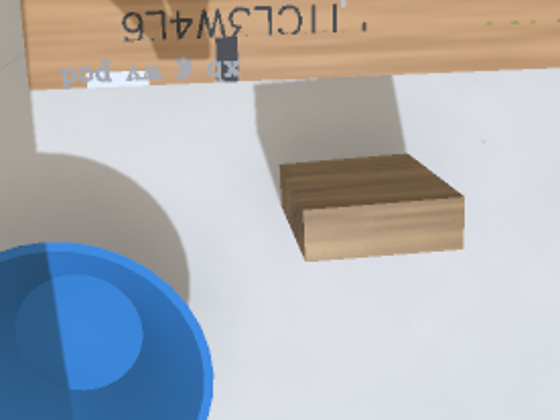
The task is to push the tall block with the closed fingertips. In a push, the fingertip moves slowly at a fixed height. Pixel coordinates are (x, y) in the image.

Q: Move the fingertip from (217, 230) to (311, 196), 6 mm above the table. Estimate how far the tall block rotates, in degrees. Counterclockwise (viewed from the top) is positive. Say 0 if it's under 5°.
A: 0
